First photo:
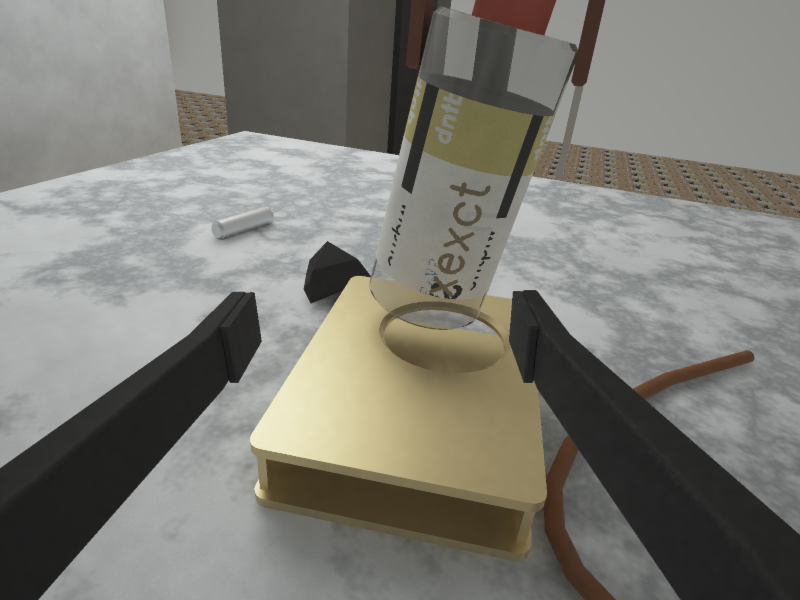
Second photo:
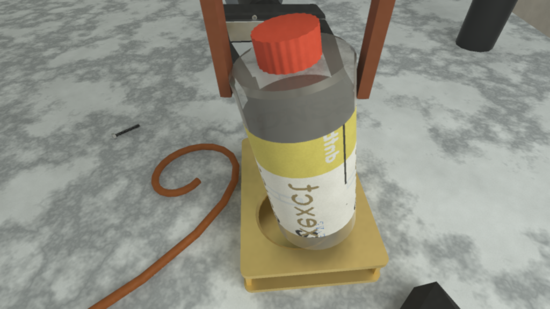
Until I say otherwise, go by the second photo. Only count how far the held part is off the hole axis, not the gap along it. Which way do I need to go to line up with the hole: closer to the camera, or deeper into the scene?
Deeper into the scene.
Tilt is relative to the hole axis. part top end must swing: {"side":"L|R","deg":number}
{"side":"R","deg":9.5}
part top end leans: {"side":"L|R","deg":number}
{"side":"L","deg":9.5}
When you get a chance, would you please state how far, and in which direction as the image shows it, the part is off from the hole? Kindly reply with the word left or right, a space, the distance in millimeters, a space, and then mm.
right 13.5 mm
